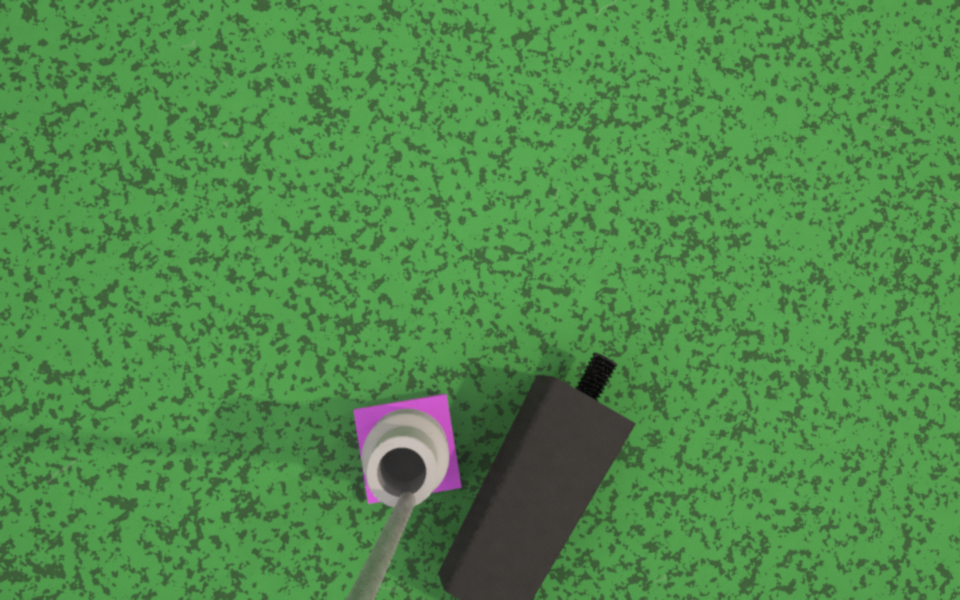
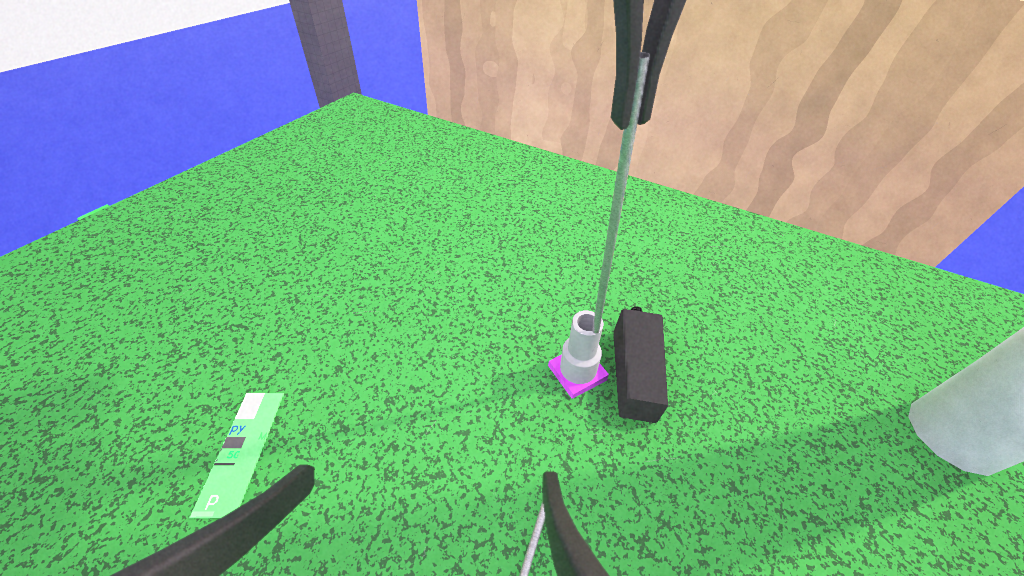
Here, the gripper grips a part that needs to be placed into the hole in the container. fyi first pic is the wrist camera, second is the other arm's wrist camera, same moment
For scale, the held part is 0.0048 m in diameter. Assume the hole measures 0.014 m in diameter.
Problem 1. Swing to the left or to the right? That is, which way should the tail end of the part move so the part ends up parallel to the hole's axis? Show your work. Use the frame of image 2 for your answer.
Tip at (595, 330)
50 mm back along its center line: (604, 281)
If it were straight, that would be at (608, 278)
The difference has a component of 3.1 px to the left
At about 1.85 px/mm, that's 3.1 / 1.85 = 1.7 mm
Its tail end leans asin(1.7 / 50) = 2° that way, so its tip points to the right
Answer: right
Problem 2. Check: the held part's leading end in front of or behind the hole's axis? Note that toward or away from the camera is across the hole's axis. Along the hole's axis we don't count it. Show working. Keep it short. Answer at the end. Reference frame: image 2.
Tip at (595, 330), hole at (587, 322)
Gap along the axis ≈ 0.3 mm
Pushed straight in, it lands at (595, 330)
Its miss has a component of 6.4 px toward the viewer
Scale that way ≈ 1.22 px/mm
Offset = 6.4 / 1.22 = 5.2 mm
Answer: in front
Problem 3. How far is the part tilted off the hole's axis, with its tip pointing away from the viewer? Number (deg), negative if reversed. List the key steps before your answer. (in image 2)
Tip at (595, 330)
50 mm back along its center line: (604, 281)
If it were straight, that would be at (608, 278)
The difference has a component of 4.3 px toward the viewer
At about 1.31 px/mm, that's 4.3 / 1.31 = 3.3 mm
Its tail end leans asin(3.3 / 50) = 4° that way, so its tip points away from the viewer
Answer: 4
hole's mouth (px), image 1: (401, 472)
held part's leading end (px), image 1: (407, 500)
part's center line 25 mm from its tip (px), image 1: (398, 520)
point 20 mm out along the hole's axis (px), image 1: (399, 482)
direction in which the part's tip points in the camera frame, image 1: [0.02, 0.02, 1.00]
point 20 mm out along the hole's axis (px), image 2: (591, 303)
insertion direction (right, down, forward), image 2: [0.02, 0.66, 0.75]
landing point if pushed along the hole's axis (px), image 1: (407, 500)
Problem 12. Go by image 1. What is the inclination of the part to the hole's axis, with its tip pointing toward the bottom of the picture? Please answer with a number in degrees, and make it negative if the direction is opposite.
-2
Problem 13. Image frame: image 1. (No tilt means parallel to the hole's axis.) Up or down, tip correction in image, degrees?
Down 2°
